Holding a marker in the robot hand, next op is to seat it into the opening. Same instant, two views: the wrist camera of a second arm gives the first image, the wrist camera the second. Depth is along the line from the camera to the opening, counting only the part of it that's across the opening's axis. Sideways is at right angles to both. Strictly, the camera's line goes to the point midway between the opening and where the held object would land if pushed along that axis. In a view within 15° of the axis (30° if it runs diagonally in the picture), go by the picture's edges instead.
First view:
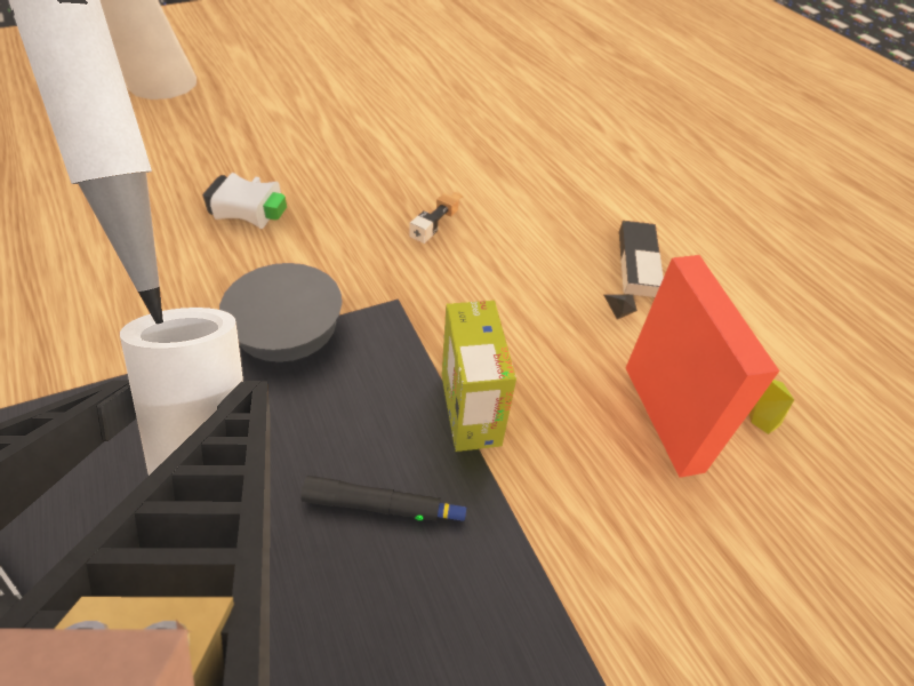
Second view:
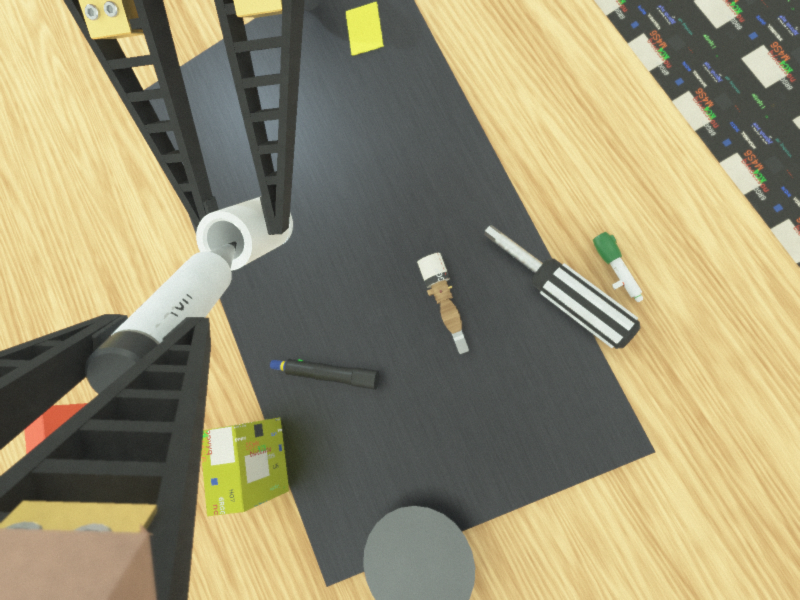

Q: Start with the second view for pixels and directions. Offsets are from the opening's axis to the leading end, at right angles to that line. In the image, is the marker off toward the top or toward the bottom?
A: Bottom

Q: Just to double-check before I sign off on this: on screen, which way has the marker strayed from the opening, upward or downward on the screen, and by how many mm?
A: Downward, 2.4 mm

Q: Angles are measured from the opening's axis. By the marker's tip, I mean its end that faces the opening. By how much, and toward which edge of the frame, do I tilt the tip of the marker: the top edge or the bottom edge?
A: 10° toward the bottom edge

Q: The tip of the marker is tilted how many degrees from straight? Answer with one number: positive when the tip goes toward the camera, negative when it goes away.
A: -9°

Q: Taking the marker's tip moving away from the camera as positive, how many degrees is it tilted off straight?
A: 9°

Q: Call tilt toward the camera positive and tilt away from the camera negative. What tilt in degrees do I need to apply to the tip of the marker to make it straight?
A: +9°

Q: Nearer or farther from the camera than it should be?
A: nearer

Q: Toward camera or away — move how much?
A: 4.3 mm away from the camera.

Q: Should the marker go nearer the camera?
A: No
